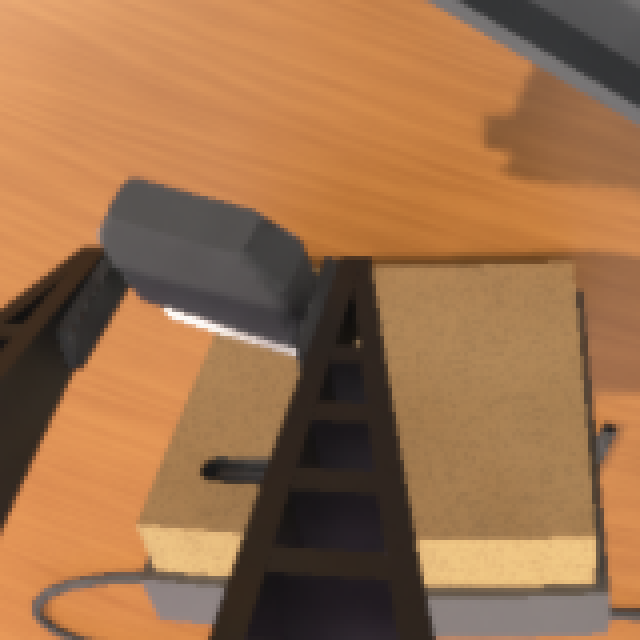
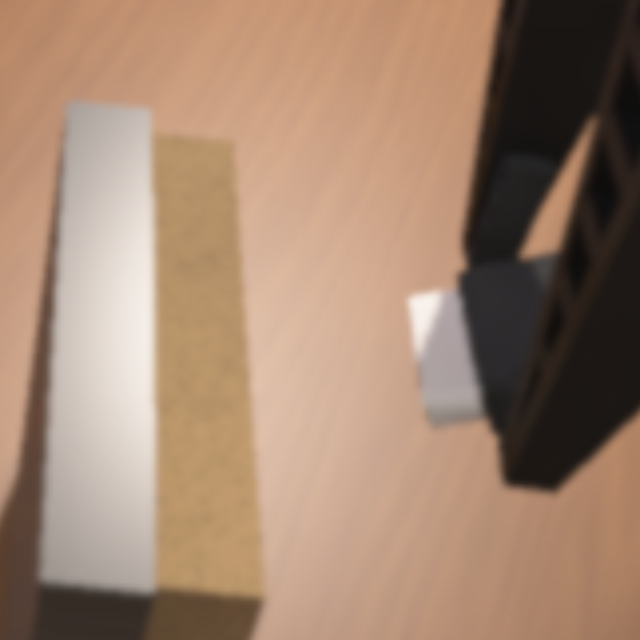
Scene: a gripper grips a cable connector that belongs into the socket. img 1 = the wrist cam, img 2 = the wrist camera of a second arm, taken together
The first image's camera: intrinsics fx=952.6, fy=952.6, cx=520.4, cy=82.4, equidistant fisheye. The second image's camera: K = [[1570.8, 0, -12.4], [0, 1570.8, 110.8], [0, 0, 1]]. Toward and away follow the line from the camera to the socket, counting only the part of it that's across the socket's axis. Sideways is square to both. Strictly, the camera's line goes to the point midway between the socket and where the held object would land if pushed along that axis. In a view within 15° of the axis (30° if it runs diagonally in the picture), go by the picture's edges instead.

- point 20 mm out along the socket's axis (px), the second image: (388, 342)
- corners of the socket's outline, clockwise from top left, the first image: (206, 455), (365, 461), (360, 488), (197, 481)
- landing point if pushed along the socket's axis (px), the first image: (275, 450)
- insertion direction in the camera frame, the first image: [0.04, 0.92, 0.39]

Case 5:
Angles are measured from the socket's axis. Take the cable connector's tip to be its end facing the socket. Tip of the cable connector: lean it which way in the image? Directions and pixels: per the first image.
Left
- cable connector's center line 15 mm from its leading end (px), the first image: (210, 266)
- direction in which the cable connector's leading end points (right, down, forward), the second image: [-0.93, 0.23, 0.28]
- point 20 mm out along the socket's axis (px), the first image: (254, 371)

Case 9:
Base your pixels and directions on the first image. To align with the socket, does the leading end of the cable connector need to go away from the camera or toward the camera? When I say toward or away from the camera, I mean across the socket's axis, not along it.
toward

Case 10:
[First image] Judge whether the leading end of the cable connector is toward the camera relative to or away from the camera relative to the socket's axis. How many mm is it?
5 mm away
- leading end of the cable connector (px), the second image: (418, 360)
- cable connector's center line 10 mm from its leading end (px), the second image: (501, 345)
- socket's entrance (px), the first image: (280, 472)
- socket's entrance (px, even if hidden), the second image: (223, 325)
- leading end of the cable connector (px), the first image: (242, 322)

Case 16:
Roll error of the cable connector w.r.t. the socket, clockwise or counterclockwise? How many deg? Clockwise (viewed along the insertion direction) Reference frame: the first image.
16 degrees clockwise

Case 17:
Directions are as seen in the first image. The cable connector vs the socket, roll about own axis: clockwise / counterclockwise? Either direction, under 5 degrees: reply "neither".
clockwise

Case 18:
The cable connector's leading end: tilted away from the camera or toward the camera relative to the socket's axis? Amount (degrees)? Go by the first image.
23 degrees away
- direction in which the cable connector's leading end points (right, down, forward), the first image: [0.04, 0.67, 0.74]
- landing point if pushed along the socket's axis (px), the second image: (216, 339)

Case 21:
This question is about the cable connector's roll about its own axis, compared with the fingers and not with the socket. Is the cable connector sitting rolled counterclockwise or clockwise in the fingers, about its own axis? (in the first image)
clockwise
